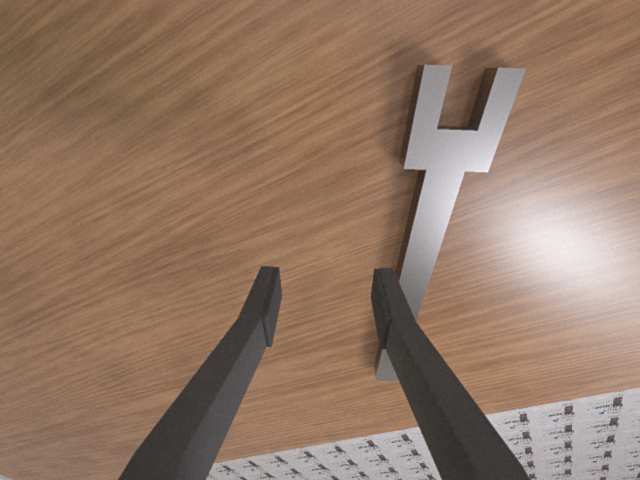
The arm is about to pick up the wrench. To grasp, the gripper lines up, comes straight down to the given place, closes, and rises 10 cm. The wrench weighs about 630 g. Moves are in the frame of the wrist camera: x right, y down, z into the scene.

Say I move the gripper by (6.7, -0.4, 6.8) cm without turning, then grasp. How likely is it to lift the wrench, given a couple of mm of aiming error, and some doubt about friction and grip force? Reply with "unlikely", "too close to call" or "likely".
likely

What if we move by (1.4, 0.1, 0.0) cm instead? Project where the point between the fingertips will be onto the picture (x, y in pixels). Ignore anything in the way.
(356, 283)

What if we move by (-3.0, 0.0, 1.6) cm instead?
(268, 277)

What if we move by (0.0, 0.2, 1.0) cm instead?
(325, 282)

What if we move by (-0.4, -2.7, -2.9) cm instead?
(317, 218)

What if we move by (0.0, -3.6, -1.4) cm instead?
(326, 199)

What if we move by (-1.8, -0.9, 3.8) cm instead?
(295, 257)
